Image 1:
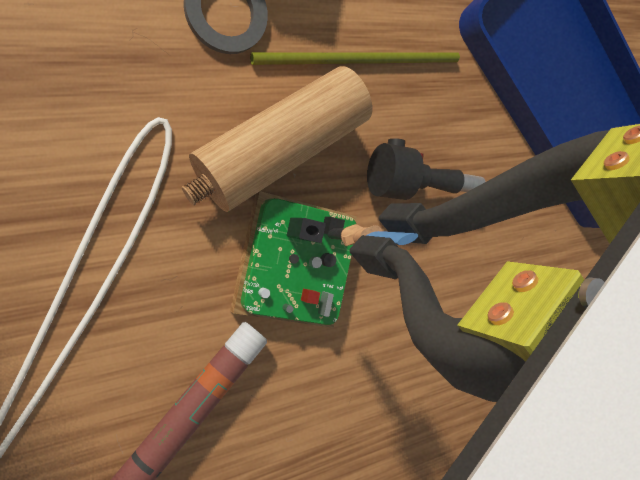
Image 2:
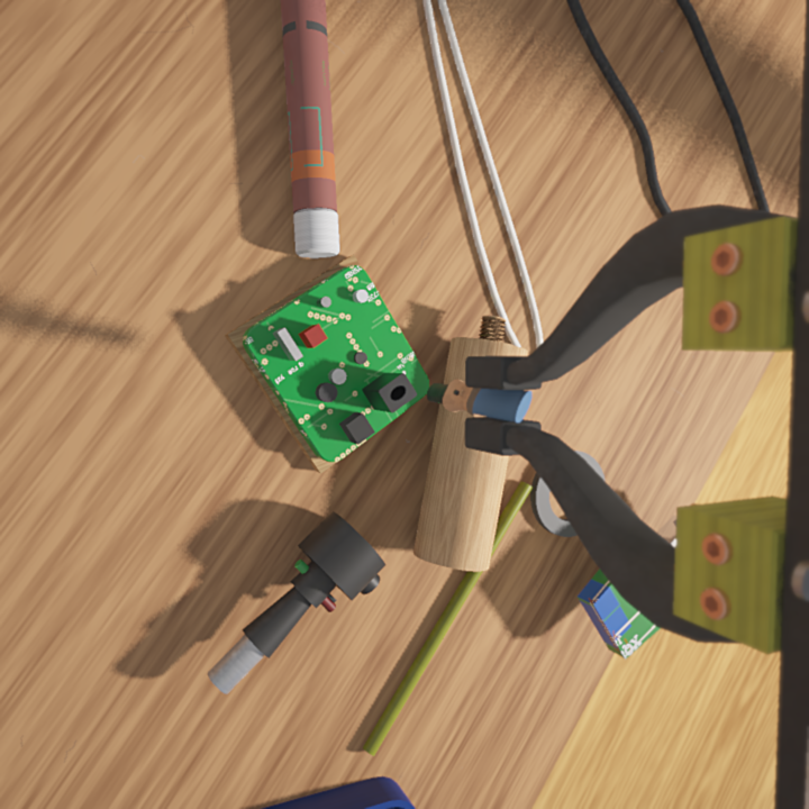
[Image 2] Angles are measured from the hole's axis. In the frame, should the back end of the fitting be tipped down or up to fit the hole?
up
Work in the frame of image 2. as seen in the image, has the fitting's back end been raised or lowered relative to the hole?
it's been lowered.
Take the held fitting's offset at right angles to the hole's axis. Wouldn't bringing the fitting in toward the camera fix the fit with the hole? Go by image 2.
Yes
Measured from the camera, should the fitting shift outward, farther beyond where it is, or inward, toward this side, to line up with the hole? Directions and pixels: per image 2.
Inward
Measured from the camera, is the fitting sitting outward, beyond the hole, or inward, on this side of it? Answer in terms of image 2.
Outward
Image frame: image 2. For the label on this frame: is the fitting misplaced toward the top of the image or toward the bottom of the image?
Top
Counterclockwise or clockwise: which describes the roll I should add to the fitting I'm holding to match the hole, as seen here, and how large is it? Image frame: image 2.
Clockwise, 30°.
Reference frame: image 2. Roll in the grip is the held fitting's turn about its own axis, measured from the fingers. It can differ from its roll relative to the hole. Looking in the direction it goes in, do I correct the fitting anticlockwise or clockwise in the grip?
anticlockwise
